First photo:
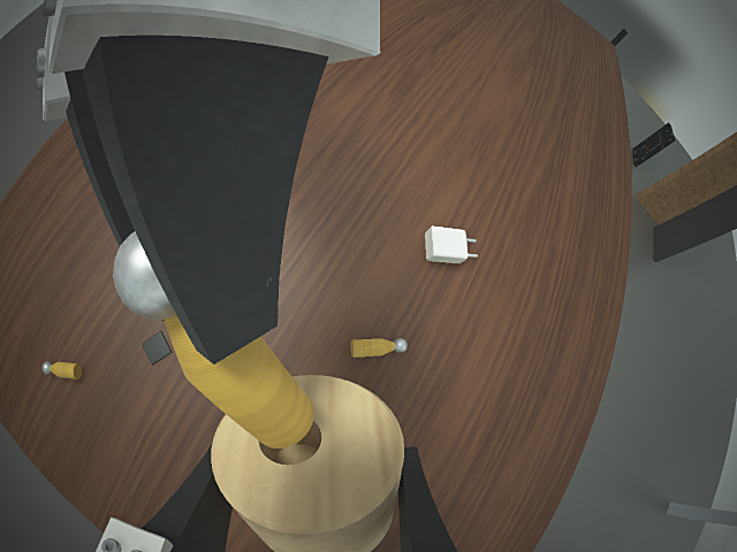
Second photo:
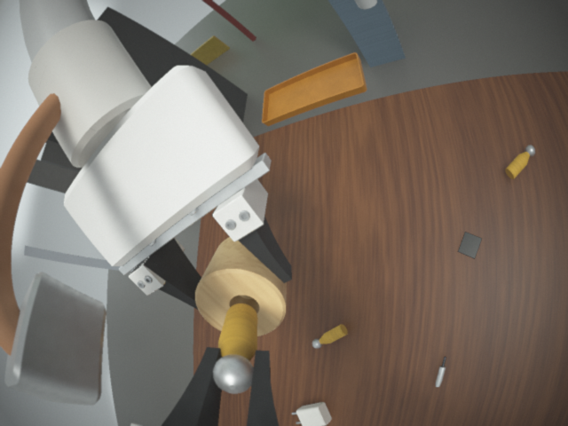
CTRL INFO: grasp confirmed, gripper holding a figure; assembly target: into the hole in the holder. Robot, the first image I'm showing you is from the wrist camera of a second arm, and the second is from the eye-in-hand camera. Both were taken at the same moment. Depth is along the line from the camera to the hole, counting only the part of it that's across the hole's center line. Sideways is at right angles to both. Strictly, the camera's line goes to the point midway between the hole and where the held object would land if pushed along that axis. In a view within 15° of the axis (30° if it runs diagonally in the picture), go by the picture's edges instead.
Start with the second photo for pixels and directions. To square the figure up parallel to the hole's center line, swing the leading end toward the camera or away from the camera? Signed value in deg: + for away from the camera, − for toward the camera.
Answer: -19
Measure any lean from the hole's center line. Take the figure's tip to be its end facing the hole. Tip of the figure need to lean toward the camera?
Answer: Yes
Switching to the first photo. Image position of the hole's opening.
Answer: [289, 437]
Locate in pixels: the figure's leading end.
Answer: [284, 418]
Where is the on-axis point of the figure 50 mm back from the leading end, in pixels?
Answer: [154, 268]
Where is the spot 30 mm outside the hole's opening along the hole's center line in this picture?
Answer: [268, 359]
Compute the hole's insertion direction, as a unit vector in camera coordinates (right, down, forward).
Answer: [-0.01, 0.88, 0.47]
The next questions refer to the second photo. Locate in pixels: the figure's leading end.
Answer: [241, 317]
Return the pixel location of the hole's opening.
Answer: [244, 306]
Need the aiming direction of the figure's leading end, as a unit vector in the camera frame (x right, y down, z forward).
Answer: [-0.09, -0.05, 0.99]
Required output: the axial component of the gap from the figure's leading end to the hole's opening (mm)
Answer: 9.0 mm
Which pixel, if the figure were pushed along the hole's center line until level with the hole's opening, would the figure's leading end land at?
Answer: [244, 306]
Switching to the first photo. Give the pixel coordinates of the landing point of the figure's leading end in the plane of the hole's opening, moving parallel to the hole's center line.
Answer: [289, 437]
